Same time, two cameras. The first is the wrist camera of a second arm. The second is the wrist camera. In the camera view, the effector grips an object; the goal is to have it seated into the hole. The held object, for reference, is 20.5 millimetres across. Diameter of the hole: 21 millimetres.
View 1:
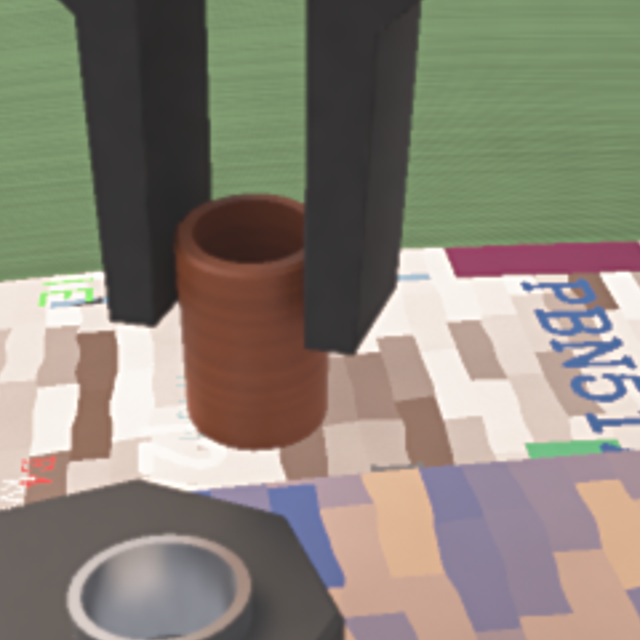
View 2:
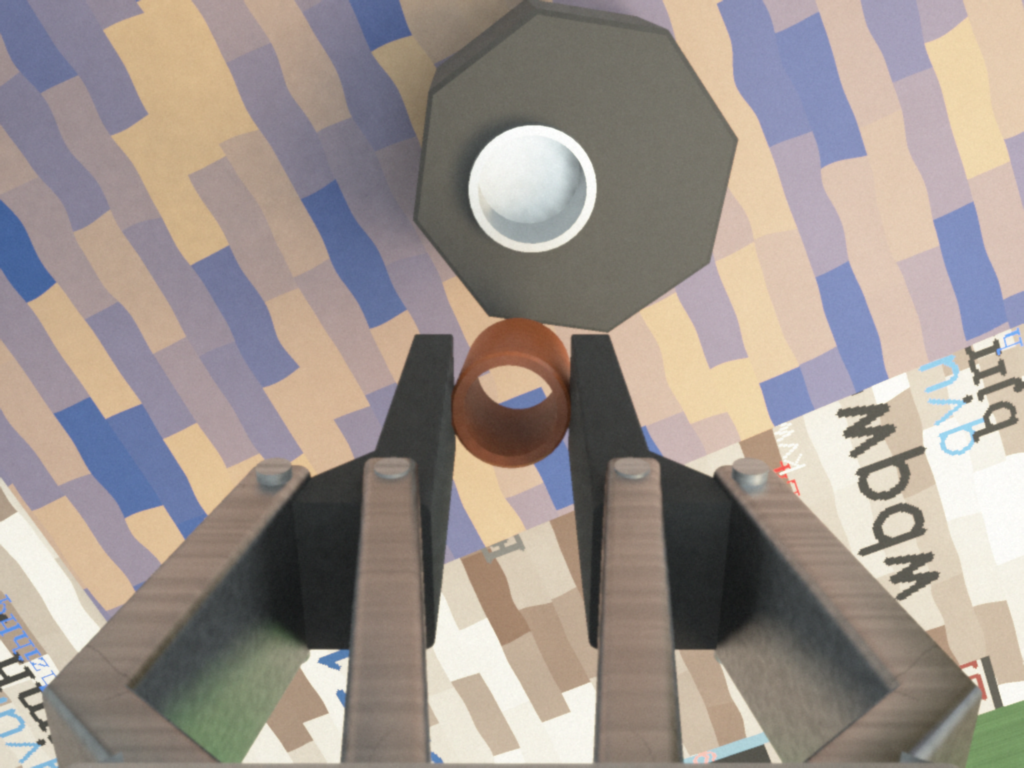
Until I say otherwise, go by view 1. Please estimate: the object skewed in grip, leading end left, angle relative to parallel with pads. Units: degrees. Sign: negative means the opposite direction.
2.9

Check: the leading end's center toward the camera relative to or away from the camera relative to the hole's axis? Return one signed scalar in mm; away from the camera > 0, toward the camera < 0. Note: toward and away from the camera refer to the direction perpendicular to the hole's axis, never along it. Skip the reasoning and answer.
29.2

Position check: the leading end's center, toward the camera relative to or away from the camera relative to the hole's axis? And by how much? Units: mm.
away, 29.2 mm

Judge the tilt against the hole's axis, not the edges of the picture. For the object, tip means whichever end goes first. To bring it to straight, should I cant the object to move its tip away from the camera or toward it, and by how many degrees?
Tip toward the camera, 9.2°

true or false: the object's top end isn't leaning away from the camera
true
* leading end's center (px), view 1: (257, 404)
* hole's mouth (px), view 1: (158, 589)
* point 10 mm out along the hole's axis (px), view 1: (151, 528)
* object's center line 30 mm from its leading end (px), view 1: (252, 231)
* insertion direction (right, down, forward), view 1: [0.06, 0.74, 0.67]
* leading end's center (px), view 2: (517, 369)
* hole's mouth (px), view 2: (532, 190)
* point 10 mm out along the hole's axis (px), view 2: (535, 202)
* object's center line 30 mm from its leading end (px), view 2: (509, 411)
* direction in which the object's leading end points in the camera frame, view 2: [0.05, -0.25, 0.97]
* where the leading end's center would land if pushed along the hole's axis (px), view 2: (516, 352)
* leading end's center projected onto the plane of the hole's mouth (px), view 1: (260, 459)

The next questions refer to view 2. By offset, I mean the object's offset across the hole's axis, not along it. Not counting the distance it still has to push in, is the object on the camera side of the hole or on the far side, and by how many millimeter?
On the far side, 32.4 mm.
